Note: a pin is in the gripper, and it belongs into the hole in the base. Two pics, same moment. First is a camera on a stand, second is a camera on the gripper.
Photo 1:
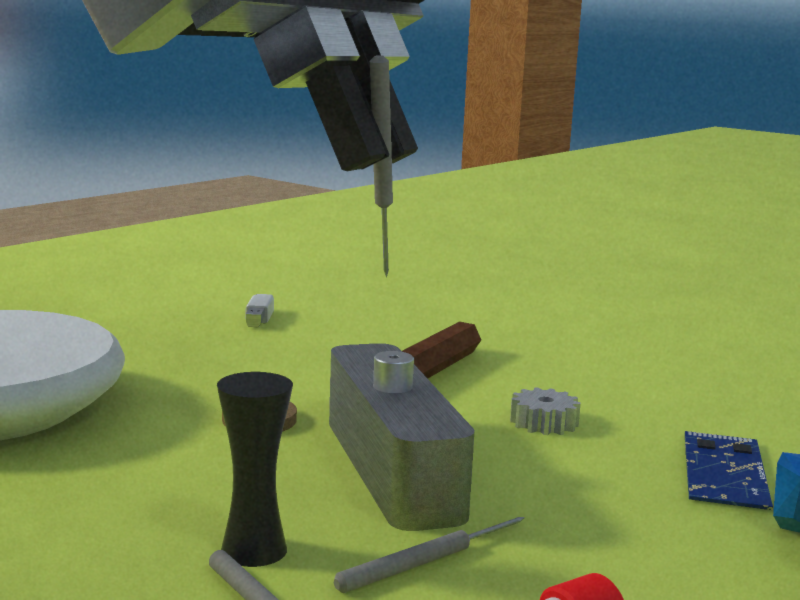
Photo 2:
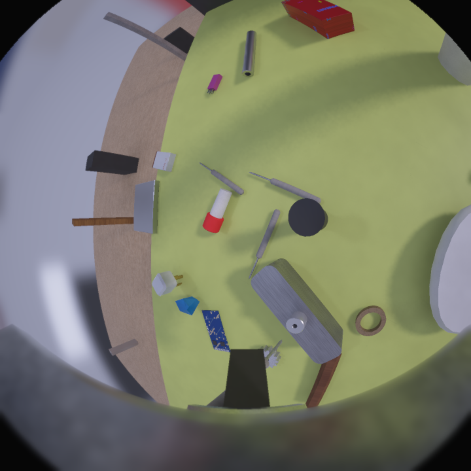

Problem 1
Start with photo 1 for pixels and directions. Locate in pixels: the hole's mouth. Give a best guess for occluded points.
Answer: [394, 356]
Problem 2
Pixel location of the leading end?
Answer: [386, 277]
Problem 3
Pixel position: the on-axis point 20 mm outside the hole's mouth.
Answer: [396, 304]
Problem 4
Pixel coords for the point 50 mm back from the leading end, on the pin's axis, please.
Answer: [381, 139]
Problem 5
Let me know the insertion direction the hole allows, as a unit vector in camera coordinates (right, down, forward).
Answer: [-0.04, 0.96, 0.26]
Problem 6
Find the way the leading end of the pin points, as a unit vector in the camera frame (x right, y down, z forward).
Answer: [0.03, 0.92, 0.40]
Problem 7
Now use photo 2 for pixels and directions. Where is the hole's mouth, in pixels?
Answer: [294, 326]
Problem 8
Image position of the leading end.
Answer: [282, 339]
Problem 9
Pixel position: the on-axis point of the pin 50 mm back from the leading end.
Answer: [238, 388]
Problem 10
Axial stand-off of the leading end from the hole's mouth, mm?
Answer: 31.8 mm
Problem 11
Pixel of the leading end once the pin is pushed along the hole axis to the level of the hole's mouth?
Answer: [295, 316]
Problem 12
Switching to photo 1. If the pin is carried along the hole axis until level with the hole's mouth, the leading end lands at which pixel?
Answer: [383, 363]
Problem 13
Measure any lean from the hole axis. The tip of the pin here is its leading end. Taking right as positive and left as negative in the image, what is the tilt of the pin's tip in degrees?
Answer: 4°
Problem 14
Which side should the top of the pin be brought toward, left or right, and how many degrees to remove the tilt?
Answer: Right, 4°
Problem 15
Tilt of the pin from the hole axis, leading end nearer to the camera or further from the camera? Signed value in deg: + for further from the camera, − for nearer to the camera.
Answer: +8
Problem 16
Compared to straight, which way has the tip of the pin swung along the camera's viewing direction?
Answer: Away from the camera
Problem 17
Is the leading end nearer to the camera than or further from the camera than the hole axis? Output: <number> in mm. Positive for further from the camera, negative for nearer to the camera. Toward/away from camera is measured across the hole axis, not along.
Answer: -7.7
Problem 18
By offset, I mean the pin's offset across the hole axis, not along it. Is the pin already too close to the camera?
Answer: Yes
